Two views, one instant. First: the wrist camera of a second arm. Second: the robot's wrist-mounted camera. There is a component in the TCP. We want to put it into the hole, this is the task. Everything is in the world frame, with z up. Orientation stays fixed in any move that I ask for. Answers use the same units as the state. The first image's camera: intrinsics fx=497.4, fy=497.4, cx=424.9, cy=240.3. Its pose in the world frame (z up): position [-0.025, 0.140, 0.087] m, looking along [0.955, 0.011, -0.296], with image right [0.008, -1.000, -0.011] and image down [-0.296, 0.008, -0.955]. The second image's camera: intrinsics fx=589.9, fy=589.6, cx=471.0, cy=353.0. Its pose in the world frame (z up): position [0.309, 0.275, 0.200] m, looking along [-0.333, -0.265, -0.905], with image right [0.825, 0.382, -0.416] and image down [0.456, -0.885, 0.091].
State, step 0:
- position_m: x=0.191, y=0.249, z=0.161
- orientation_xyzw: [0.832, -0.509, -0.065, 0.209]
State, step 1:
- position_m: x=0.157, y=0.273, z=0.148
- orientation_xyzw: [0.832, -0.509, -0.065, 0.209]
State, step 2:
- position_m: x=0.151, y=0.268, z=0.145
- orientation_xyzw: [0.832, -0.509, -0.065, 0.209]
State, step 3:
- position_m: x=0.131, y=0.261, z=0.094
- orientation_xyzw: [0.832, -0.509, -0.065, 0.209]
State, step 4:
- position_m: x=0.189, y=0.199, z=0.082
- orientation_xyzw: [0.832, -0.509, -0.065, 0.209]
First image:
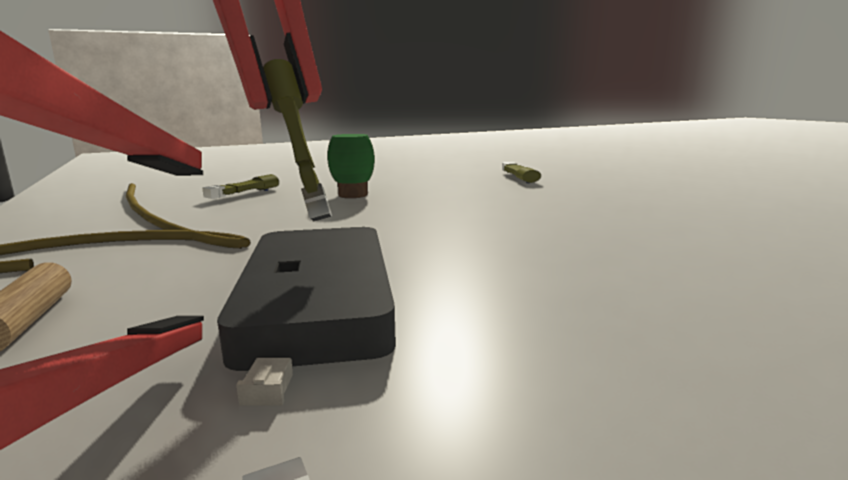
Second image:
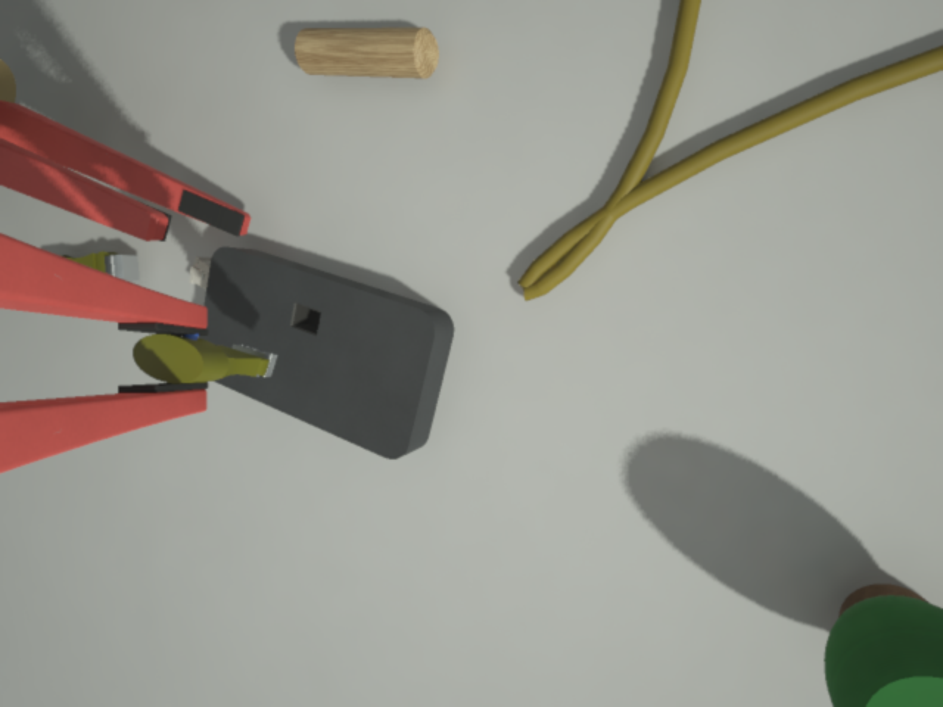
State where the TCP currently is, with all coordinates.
x=0.189, y=0.199, z=0.082
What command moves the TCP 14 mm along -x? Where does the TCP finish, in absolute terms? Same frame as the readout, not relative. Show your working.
Now at x=0.189, y=0.199, z=0.082
Move by x=-0.014, y=0.000, z=0.000
x: 0.189 - 0.014 = 0.175
y: 0.199 + 0.000 = 0.199
z: 0.082 + 0.000 = 0.082
Final answer: x=0.175, y=0.199, z=0.082
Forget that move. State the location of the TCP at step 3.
x=0.131, y=0.261, z=0.094
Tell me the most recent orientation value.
[0.832, -0.509, -0.065, 0.209]
